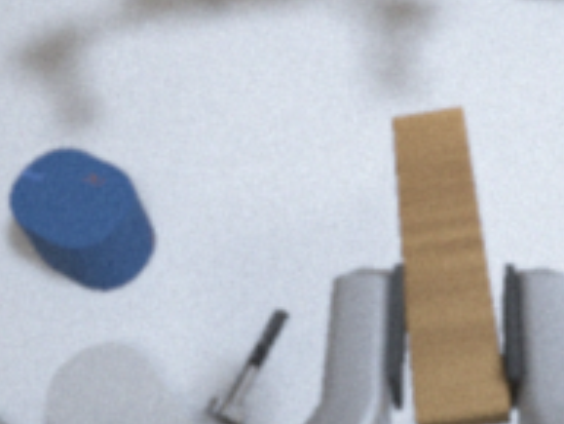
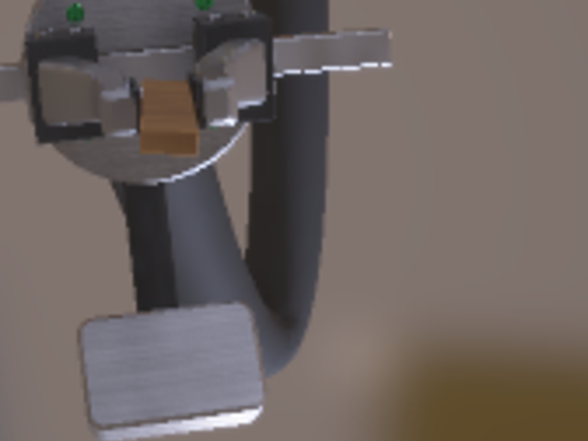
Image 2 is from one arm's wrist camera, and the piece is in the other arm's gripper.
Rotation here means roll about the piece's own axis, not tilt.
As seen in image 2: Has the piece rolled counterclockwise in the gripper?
No
